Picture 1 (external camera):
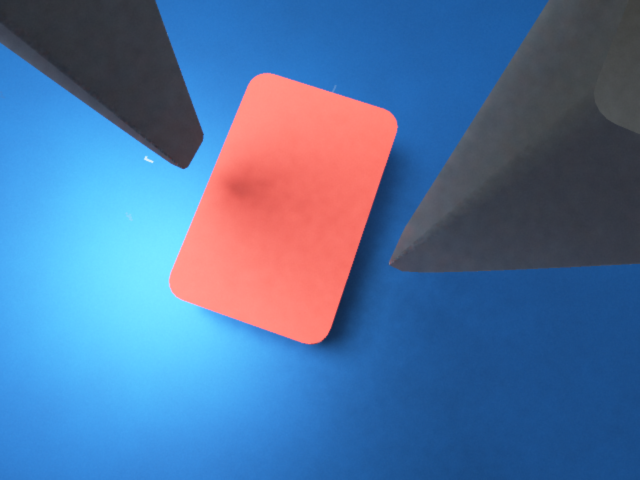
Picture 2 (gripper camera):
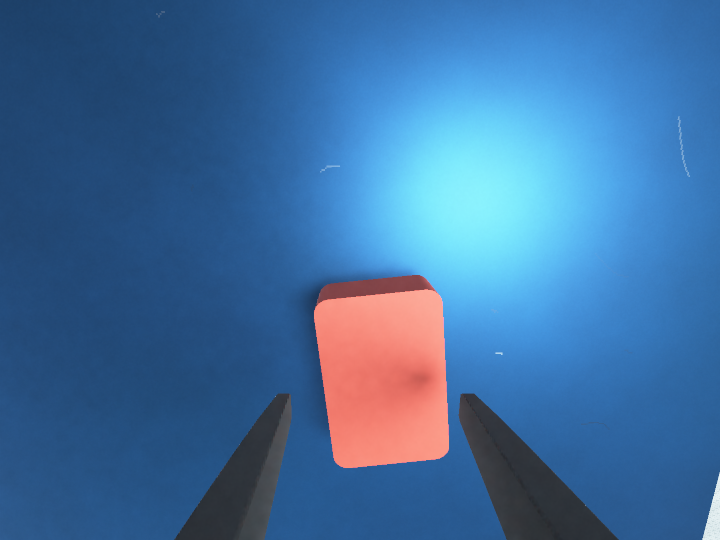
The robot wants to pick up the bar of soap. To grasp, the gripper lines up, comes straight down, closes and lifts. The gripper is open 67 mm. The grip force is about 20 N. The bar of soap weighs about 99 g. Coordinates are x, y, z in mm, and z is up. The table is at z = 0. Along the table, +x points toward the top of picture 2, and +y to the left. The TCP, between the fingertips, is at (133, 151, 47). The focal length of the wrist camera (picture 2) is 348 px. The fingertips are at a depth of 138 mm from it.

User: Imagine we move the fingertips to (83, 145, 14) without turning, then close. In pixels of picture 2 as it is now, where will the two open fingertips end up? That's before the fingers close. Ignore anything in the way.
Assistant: (317, 451) and (445, 451)

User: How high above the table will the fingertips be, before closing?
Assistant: 14 mm

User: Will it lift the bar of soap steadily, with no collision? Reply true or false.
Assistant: false

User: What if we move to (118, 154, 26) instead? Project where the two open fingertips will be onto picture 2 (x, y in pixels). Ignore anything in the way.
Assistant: (292, 406) and (436, 405)

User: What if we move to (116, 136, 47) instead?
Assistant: (329, 441) and (492, 440)

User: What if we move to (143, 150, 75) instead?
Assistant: (276, 431) and (490, 431)

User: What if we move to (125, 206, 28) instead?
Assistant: (177, 397) and (326, 397)

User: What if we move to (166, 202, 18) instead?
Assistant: (185, 302) and (334, 302)

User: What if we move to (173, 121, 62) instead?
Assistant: (368, 323) and (569, 323)
